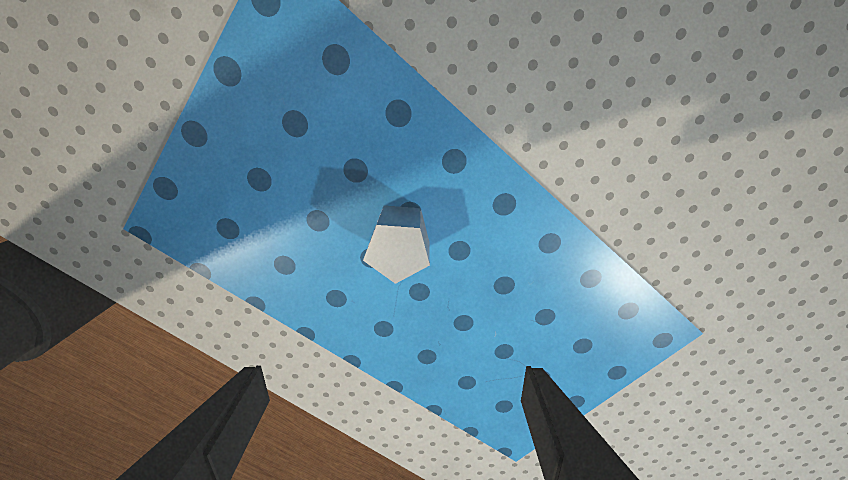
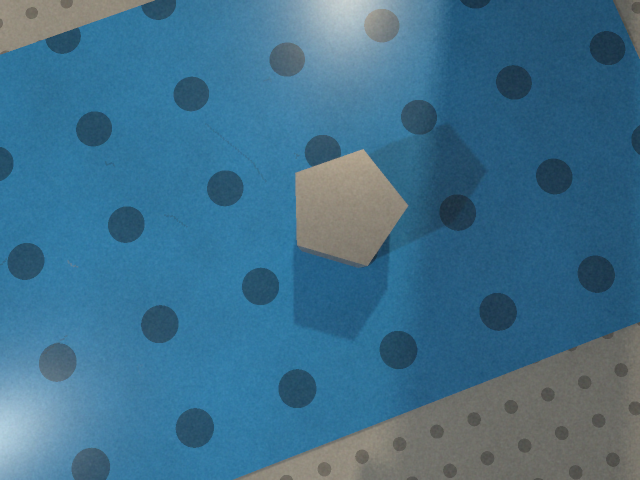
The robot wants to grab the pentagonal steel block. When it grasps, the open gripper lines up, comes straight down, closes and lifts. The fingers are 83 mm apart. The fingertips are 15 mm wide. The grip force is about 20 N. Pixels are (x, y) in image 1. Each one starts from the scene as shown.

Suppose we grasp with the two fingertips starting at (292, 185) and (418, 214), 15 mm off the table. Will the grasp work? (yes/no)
no

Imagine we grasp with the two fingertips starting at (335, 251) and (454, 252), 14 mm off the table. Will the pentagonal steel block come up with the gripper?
Yes

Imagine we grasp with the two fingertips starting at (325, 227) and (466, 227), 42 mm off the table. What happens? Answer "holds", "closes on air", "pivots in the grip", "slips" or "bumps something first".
closes on air

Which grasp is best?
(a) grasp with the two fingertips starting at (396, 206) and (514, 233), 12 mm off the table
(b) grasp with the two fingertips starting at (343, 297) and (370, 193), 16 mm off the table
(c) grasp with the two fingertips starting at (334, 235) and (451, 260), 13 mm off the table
(c)

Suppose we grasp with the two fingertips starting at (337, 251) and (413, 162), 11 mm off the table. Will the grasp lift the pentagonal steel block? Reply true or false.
false

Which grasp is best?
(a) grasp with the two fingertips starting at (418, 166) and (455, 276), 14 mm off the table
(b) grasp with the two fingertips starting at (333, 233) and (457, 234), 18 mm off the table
(b)

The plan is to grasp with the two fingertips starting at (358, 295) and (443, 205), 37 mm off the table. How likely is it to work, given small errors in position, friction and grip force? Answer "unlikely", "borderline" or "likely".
borderline
